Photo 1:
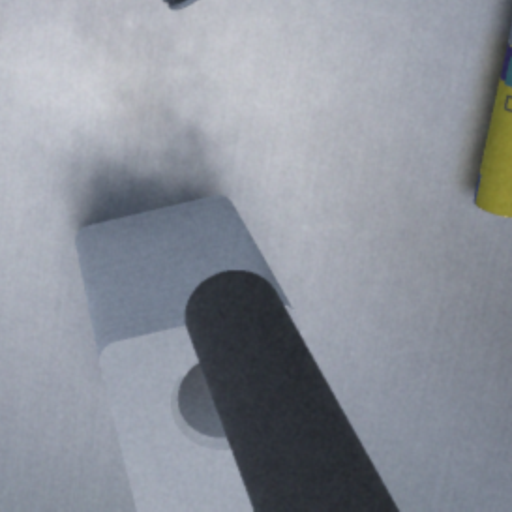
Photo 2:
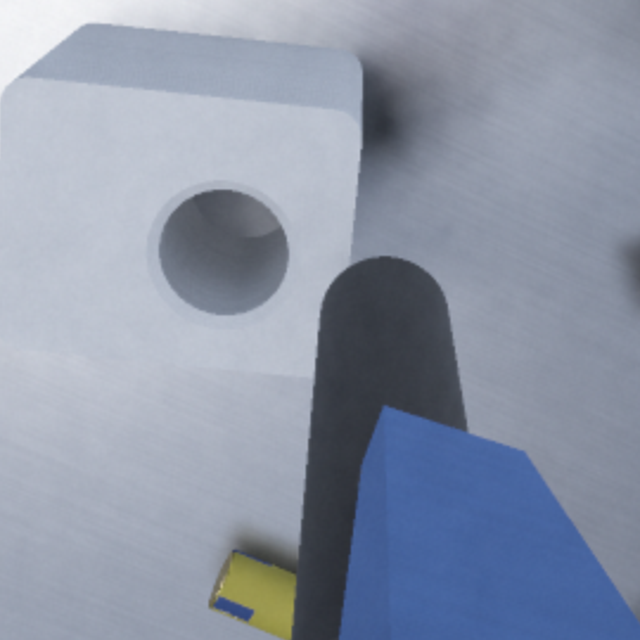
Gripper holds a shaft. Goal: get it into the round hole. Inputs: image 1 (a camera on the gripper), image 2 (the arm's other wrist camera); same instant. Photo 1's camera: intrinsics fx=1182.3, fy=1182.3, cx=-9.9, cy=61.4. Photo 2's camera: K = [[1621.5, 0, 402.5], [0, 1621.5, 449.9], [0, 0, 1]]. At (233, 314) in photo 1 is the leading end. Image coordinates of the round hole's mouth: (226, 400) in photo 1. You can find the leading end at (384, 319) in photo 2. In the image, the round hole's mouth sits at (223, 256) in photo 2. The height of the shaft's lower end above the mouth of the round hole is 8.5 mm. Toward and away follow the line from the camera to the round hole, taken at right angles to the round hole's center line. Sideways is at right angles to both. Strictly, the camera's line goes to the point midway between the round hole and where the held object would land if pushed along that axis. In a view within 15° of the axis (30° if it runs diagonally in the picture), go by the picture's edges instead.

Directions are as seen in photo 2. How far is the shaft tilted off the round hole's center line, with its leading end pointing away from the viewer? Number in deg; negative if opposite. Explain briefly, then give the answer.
If it were straight, the shaft would be seen about 17° from end-on
It's seen about 17° from end-on
Its rear end leans 17 - 17 = 0°
So: 0
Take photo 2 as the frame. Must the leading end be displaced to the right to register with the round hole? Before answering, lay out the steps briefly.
Leading end at (384, 319), round hole at (223, 256)
Gap along the axis ≈ 8.5 mm
Pushed straight in, it lands at (383, 298)
Its miss has a component of 164.8 px to the right
Scale that way ≈ 8.18 px/mm
Offset = 164.8 / 8.18 = 20.1 mm
So: no
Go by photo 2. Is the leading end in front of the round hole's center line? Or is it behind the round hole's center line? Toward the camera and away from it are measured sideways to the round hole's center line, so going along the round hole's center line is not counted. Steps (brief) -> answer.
Photo 2: leading end at (384, 319), round hole at (223, 256)
Photo 1: leading end at (233, 314), round hole at (226, 400)
Let g be the gap along the axis, d the offset away from photo 2's camera, and s the offset to the right in photo 2
s ≈ 20.1 mm
In photo 2 it looks 1.2 mm out along the axis: 0.27 g + 0.95 d - 0.18 s = 1.2
In photo 1 it looks -11.7 mm out along the axis: 0.54 g + 0.14 d - 0.83 s = -11.7
Solving: g = 8.5 mm, d = 2.6 mm
So: behind
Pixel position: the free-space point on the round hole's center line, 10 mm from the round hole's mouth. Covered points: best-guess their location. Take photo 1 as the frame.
(238, 434)
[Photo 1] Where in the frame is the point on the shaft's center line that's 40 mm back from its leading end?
(301, 462)
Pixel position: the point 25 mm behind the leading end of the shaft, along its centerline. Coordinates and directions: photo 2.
(387, 391)
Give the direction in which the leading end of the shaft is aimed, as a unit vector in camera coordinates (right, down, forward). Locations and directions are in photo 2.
[-0.02, -0.37, 0.93]
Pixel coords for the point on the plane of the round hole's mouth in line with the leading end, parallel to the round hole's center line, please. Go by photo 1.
(222, 290)
